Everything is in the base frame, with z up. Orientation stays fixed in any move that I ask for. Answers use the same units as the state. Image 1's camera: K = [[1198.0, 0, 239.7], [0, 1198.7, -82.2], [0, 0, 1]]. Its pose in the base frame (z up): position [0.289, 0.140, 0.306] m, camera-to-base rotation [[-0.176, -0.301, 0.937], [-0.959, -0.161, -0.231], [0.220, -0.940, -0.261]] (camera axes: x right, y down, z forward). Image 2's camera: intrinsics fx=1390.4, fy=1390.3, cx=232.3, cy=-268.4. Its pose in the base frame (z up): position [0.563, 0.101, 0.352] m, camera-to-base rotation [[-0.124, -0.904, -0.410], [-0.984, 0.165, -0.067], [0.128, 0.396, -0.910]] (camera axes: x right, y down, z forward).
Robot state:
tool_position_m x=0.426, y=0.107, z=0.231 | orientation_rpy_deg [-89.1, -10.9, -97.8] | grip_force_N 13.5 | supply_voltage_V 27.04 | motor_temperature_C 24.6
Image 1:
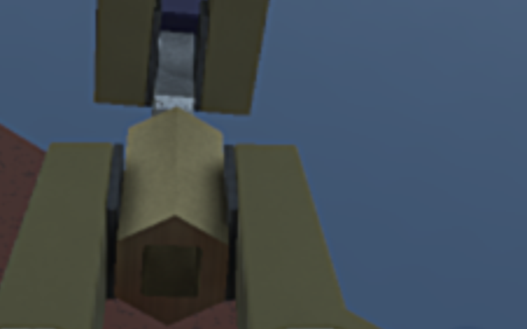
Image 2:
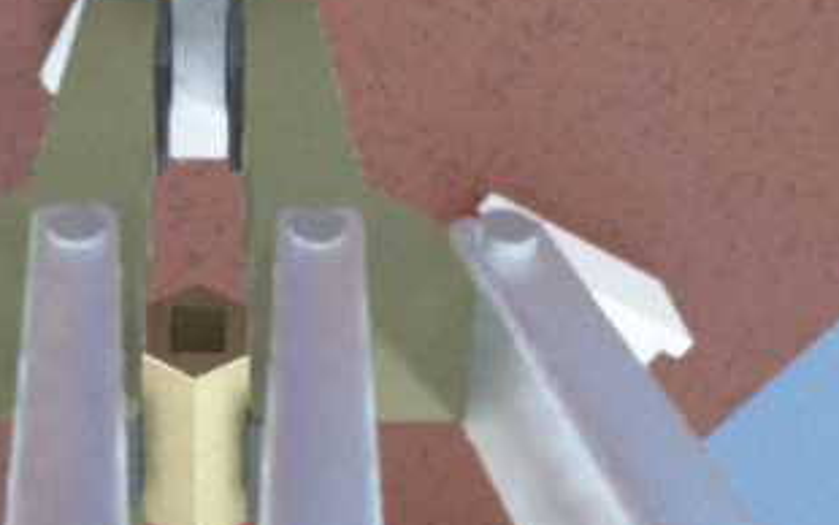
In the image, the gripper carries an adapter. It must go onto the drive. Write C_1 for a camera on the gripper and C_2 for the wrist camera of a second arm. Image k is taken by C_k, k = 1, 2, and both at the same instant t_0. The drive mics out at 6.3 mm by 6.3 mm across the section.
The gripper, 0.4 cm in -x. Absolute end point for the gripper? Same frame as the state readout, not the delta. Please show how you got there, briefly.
Now at x=0.426, y=0.107, z=0.231
Move by x=-0.004, y=0.000, z=0.000
x: 0.426 - 0.004 = 0.422
y: 0.107 + 0.000 = 0.107
z: 0.231 + 0.000 = 0.231
So: x=0.422, y=0.107, z=0.231
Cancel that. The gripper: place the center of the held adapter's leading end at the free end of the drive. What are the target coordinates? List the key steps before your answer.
Now at x=0.426, y=0.107, z=0.231
Move by x=0.022, y=-0.004, z=-0.005
x: 0.426 + 0.022 = 0.448
y: 0.107 - 0.004 = 0.103
z: 0.231 - 0.005 = 0.226
So: x=0.448, y=0.103, z=0.226
